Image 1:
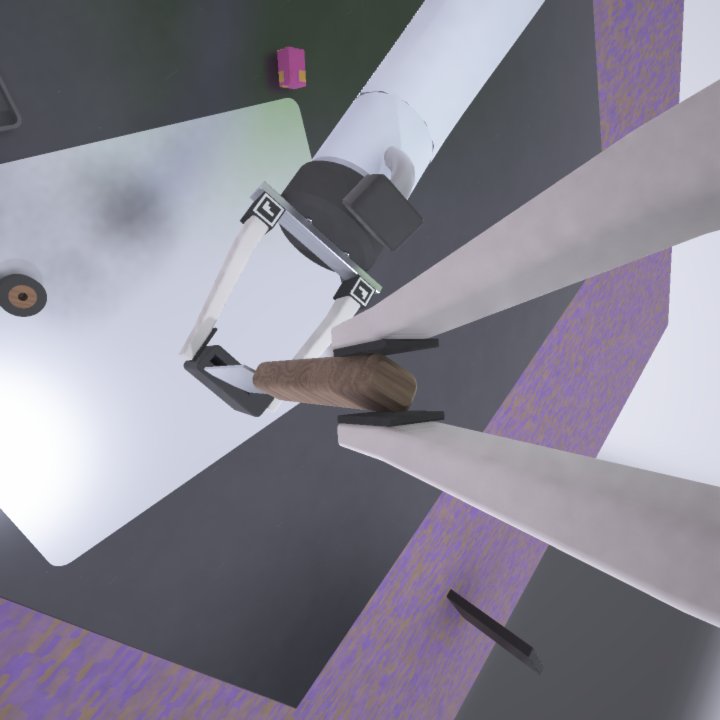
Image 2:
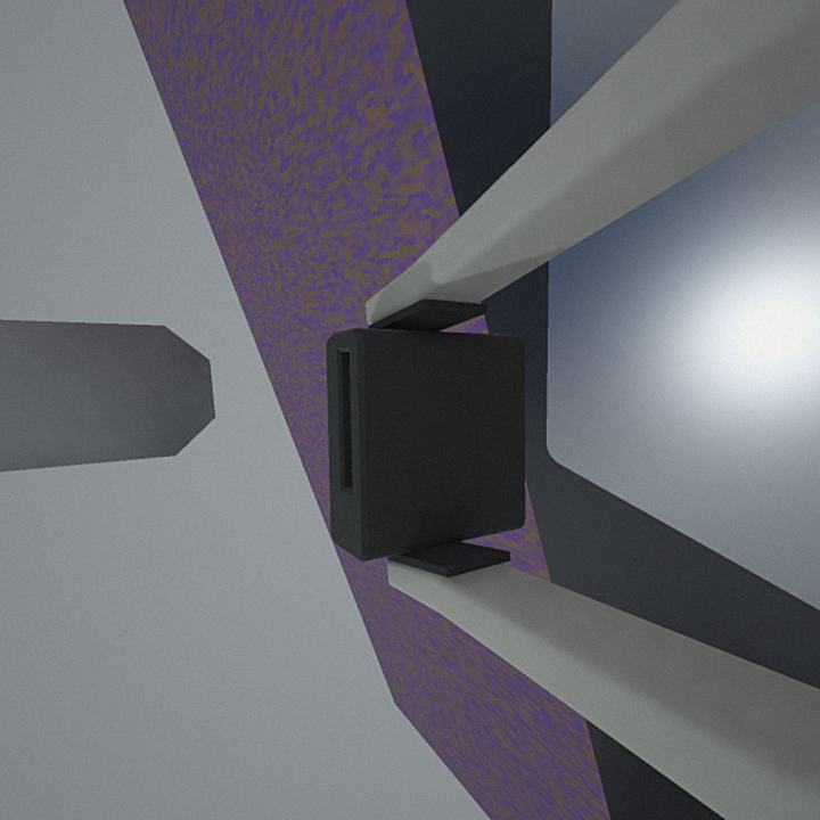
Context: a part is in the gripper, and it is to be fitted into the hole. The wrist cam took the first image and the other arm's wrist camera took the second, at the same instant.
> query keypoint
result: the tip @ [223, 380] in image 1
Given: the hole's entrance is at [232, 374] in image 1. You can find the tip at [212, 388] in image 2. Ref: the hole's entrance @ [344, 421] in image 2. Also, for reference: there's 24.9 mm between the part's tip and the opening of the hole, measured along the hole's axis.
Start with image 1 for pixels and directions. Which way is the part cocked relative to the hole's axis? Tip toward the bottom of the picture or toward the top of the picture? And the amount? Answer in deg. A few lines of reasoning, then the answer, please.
Tip at [223, 380]
50 mm back along its center line: [256, 380]
If it were straight, that would be at [252, 383]
The difference has a component of 3.1 px toward the top of the picture
At about 2.33 px/mm, that's 3.1 / 2.33 = 1.3 mm
Its back end leans asin(1.3 / 50) = 1° that way, so its tip points toward the bottom of the picture
Answer: 1 deg down

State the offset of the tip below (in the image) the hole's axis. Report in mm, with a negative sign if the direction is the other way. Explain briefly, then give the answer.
Tip at [223, 380], hole at [232, 374]
Gap along the axis ≈ 24.9 mm
Pushed straight in, it lands at [212, 378]
Its miss has a component of 3.6 px toward the bottom of the picture
Scale that way ≈ 1.74 px/mm
Offset = 3.6 / 1.74 = 2.1 mm
Answer: 2.1

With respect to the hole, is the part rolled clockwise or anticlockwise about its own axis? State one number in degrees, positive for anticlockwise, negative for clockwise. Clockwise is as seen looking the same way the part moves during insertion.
13

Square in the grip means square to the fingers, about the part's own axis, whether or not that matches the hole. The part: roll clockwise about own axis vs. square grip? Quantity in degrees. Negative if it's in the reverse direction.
30
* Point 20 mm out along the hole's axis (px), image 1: [242, 375]
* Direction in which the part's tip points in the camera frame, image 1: [-0.53, 0.03, 0.84]
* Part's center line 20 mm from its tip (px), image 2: [97, 392]
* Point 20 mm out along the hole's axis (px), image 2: [249, 426]
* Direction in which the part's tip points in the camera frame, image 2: [0.84, -0.05, 0.55]
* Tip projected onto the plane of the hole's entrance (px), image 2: [327, 386]

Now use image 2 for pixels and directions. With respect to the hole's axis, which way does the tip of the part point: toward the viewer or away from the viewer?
Away
